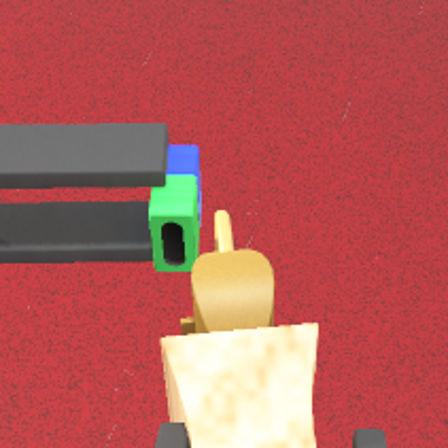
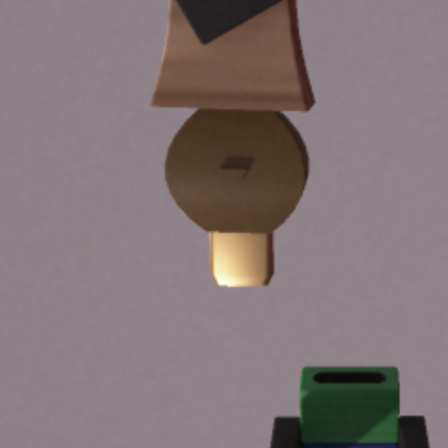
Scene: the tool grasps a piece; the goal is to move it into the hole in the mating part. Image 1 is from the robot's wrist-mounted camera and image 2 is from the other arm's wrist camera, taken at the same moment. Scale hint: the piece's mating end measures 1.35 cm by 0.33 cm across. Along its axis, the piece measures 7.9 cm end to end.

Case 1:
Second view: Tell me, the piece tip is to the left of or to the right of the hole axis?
Left
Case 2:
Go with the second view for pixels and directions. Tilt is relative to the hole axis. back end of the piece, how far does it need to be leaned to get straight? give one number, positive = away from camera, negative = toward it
-8°
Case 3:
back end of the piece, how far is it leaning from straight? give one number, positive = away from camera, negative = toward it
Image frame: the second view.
+8°
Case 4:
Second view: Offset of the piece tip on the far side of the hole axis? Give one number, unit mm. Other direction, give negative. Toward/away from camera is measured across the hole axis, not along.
+14.4
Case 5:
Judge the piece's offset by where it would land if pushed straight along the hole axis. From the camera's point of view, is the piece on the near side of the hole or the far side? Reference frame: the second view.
The far side.
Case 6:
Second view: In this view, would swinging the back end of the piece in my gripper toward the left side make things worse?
No
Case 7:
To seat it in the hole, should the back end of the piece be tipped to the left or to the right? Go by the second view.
left
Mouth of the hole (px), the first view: (173, 244)
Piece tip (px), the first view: (221, 228)
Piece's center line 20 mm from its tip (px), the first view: (231, 304)
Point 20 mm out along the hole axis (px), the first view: (167, 311)
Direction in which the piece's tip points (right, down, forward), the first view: [-0.14, -0.80, 0.58]
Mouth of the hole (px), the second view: (349, 377)
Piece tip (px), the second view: (241, 284)
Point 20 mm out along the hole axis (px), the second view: (349, 289)
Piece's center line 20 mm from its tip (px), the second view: (240, 189)
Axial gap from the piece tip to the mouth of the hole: 15.8 mm
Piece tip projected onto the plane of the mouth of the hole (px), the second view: (246, 350)
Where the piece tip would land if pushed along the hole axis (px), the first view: (224, 175)
